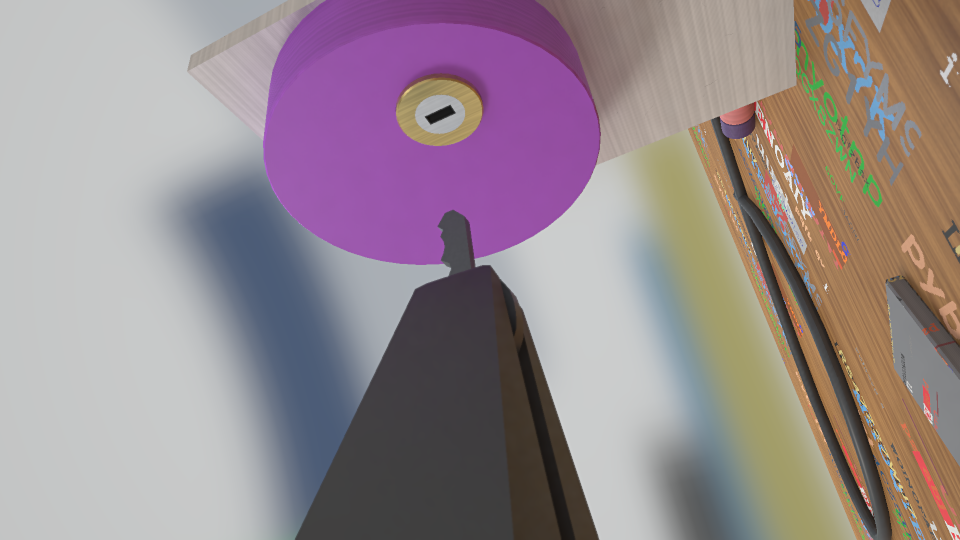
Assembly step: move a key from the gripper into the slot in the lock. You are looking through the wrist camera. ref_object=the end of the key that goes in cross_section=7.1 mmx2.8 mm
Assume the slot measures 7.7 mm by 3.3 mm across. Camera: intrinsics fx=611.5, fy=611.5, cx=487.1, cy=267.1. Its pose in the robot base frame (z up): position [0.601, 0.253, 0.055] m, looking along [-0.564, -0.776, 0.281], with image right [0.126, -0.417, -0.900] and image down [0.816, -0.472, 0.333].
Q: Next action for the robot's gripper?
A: It's lined up and straight, so slide it straight in.

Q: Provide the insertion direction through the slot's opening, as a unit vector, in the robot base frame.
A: [-1.00, 0.00, 0.00]

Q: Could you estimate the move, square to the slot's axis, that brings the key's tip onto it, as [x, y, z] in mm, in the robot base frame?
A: [0.0, 0.1, -0.2]

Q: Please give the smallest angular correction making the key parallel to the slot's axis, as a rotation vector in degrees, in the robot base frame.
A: [0, 0, 0]

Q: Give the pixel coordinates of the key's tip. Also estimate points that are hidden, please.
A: (451, 214)

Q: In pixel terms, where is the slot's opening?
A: (440, 114)

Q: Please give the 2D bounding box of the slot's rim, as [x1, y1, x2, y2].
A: [424, 104, 456, 124]

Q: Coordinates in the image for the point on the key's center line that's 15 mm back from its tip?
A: (458, 267)

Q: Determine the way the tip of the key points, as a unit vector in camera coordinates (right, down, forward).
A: [-0.12, -0.81, 0.57]

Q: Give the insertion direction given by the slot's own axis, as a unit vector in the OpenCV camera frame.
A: [-0.13, -0.82, 0.56]

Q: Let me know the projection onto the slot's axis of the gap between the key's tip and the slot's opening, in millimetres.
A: 34 mm

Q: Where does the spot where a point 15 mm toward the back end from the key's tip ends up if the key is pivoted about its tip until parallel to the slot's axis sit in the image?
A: (458, 267)

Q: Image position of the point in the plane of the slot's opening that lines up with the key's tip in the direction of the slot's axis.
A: (439, 115)
